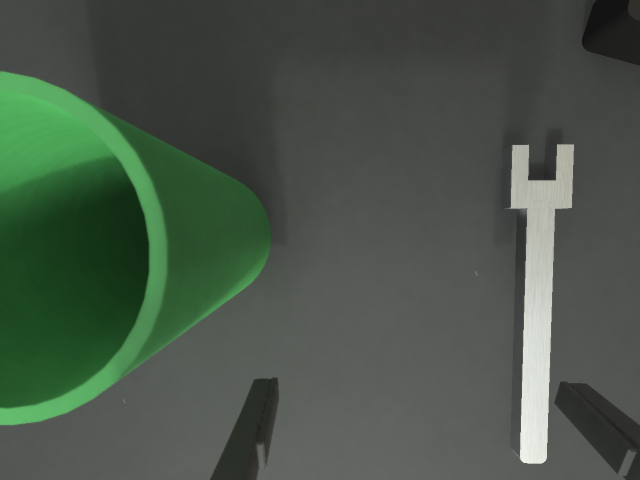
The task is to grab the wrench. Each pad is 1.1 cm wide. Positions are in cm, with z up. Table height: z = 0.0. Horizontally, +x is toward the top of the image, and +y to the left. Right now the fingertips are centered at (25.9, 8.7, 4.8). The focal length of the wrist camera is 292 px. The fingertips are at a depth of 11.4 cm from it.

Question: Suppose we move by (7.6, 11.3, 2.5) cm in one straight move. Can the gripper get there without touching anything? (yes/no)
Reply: no

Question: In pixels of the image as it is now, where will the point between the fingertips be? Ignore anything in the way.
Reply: (69, 186)

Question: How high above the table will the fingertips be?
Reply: 7.3 cm
